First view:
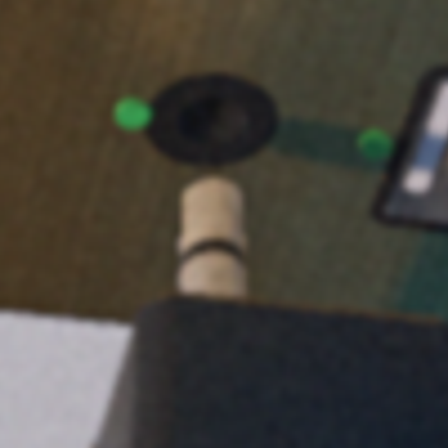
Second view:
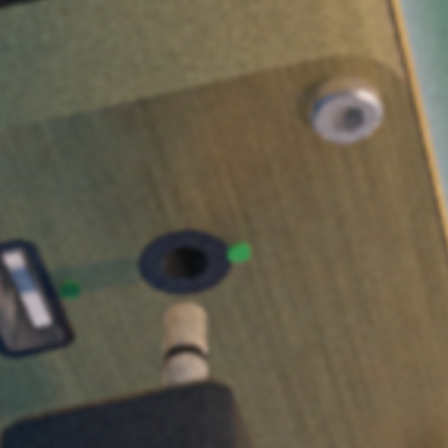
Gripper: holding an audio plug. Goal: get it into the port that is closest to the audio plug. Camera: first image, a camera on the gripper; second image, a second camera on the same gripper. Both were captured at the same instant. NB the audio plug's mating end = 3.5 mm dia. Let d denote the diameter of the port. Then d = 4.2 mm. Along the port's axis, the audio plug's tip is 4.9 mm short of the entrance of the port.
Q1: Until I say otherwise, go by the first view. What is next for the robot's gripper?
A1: It's lined up and straight, so guide it straight in.
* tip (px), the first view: (213, 192)
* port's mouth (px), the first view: (211, 120)
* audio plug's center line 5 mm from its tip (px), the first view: (212, 270)
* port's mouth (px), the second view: (185, 262)
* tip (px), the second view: (184, 311)
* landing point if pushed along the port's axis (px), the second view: (183, 262)
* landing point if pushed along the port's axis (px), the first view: (214, 121)
